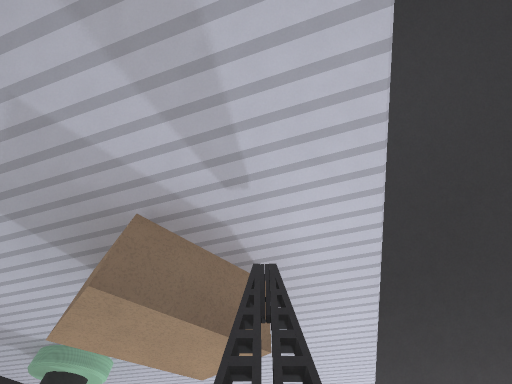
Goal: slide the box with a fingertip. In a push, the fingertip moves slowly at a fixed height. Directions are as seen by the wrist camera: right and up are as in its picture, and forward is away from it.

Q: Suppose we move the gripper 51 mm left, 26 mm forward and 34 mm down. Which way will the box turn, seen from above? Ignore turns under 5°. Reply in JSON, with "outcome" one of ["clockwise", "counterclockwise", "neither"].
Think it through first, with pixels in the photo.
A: The push goes from (264, 267) to (188, 304).
In the photo, it goes mostly left.
The center of mass is at (173, 307). Projected to the push's height, it's at (172, 312).
The push's line passes through the center of mass.
Pushing left, through the center of mass, slides it with almost no turn.
Answer: {"outcome": "neither"}

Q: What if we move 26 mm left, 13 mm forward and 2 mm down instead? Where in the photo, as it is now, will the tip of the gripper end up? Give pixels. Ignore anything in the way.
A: (222, 264)
